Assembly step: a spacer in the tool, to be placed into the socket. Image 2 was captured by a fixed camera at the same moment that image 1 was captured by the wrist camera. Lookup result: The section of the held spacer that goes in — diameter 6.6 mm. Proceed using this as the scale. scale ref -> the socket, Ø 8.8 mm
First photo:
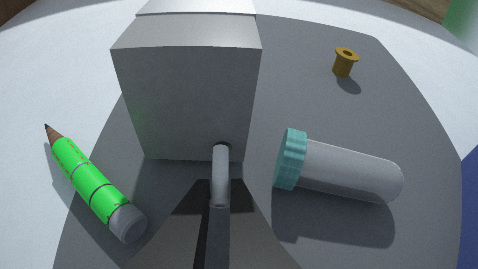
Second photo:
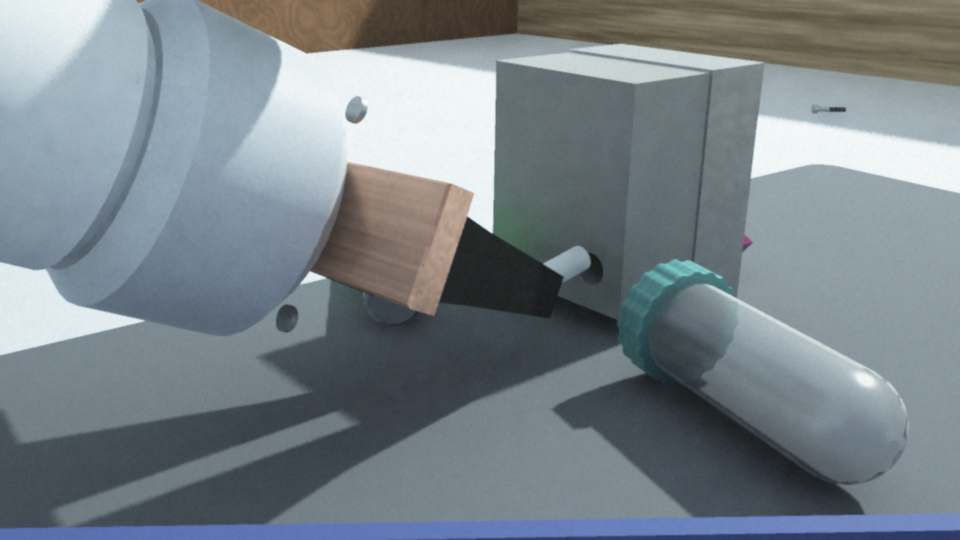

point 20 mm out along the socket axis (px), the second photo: [535, 286]
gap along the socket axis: 3 mm
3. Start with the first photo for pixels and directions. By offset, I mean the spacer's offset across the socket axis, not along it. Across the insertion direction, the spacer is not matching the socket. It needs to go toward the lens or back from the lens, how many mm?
Back from the lens, 4 mm.
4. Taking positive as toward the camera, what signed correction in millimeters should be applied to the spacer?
-4 mm
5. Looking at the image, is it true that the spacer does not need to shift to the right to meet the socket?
No
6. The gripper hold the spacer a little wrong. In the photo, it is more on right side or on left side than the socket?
Left side
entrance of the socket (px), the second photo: [590, 268]
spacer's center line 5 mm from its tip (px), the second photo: [567, 265]
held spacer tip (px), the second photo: [580, 257]
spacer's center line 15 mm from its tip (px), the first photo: [220, 181]
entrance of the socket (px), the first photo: [222, 147]
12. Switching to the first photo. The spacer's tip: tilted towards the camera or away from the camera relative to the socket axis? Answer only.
towards
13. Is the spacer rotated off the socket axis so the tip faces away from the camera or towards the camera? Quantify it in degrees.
10° towards
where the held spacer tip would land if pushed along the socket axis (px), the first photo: [220, 142]
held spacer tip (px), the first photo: [220, 148]
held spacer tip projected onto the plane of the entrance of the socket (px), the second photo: [589, 255]
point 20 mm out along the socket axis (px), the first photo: [221, 187]
